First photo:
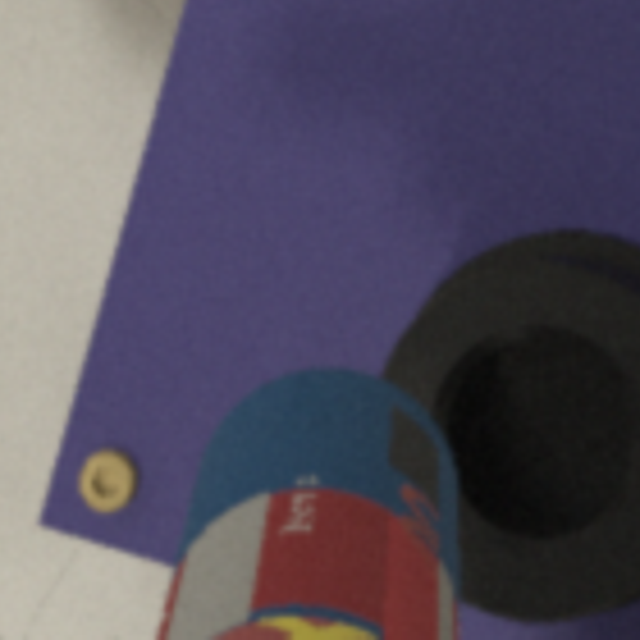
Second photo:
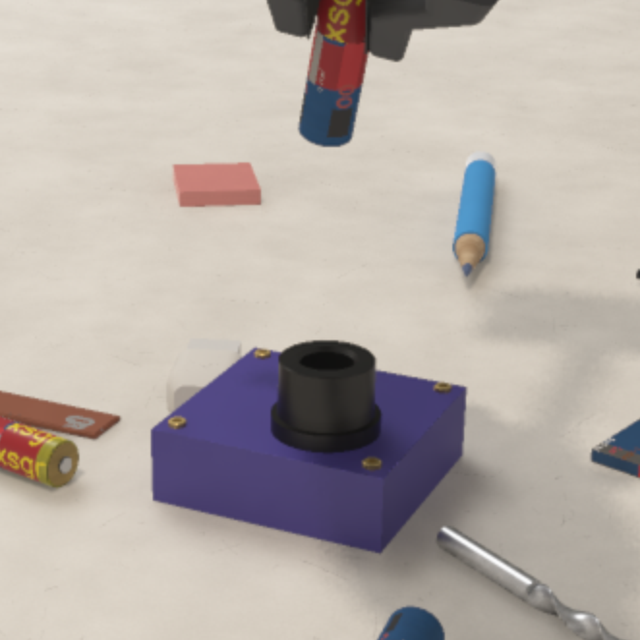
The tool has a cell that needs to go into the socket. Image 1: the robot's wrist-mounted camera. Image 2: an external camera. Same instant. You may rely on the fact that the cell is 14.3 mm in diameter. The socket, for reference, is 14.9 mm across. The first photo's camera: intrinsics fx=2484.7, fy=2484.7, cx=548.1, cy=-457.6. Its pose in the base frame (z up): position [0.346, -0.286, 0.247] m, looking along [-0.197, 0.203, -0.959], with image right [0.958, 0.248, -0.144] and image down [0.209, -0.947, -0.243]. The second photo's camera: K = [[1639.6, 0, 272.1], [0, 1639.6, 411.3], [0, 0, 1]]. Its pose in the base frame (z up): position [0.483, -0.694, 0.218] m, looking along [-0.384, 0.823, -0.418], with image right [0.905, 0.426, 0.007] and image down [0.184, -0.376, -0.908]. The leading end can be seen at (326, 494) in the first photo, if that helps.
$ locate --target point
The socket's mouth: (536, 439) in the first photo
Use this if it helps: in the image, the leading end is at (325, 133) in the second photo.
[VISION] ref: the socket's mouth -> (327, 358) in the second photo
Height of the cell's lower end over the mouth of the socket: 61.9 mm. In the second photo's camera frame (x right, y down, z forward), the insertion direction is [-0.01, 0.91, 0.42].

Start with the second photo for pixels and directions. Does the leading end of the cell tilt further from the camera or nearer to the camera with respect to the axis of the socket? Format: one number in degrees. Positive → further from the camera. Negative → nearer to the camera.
17
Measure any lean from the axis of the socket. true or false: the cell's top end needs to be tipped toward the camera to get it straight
false
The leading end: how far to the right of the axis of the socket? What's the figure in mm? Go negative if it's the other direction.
-1.8
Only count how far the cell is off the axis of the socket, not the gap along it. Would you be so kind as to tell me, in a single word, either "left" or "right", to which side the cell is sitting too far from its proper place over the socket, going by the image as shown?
left
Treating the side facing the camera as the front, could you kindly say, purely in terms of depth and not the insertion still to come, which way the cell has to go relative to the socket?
Toward the front
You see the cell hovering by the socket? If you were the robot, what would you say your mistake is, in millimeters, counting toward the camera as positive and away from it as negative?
-3.4 mm
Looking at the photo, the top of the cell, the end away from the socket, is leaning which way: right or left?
right
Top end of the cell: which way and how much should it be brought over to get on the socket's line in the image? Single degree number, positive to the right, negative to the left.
-8°
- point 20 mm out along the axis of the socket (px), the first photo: (494, 468)
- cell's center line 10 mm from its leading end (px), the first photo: (317, 573)
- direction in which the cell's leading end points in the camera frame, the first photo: [-0.04, -0.02, 1.00]
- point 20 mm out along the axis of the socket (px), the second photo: (328, 289)
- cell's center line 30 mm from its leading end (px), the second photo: (344, 30)
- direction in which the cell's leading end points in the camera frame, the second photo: [-0.13, 0.74, 0.66]
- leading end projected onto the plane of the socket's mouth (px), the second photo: (320, 353)
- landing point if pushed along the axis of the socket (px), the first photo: (507, 397)
